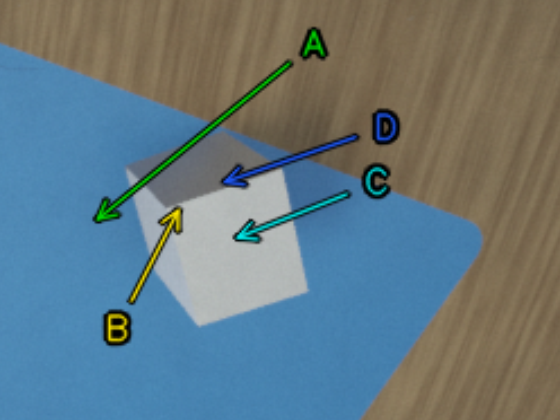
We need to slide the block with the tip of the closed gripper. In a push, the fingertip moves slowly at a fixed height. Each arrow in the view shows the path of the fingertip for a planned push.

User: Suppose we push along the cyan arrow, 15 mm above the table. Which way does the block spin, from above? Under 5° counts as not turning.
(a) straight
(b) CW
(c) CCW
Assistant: b
